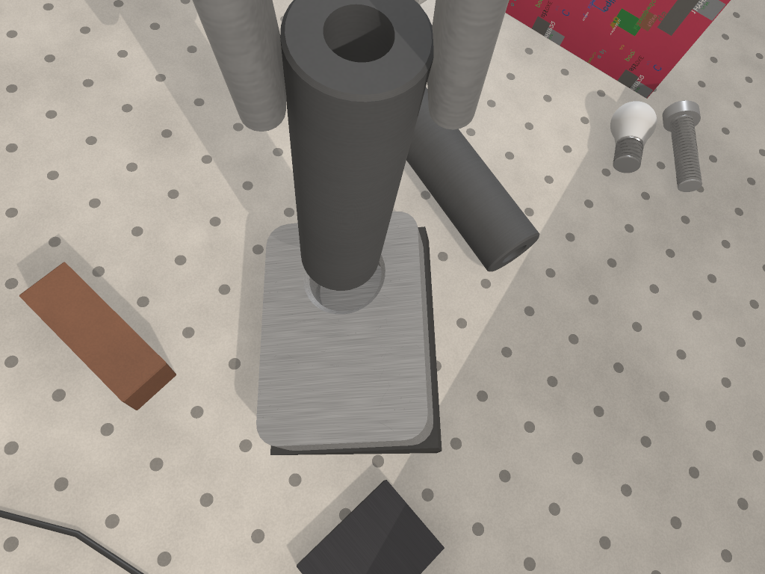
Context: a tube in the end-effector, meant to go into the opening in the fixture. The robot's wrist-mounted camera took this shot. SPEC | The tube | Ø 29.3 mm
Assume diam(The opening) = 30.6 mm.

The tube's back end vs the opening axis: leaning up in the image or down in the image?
Down

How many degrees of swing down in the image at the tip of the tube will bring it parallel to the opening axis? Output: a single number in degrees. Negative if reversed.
+3

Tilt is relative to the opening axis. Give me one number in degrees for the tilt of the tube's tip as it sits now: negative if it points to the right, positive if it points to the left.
+17°

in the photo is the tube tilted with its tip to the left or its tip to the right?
left

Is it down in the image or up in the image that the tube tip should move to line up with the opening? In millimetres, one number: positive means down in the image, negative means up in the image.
-0.8

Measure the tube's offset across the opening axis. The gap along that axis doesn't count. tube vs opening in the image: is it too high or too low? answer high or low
low

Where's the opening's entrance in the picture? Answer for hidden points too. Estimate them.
x=343, y=274

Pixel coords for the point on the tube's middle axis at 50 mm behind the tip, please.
x=346, y=188

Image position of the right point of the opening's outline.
x=380, y=271

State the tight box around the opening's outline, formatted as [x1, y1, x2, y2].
[308, 240, 380, 309]

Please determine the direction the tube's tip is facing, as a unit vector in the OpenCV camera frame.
[-0.10, 0.32, 0.94]

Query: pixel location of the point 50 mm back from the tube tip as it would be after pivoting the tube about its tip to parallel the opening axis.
x=296, y=182

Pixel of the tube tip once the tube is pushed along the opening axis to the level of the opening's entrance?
x=354, y=275
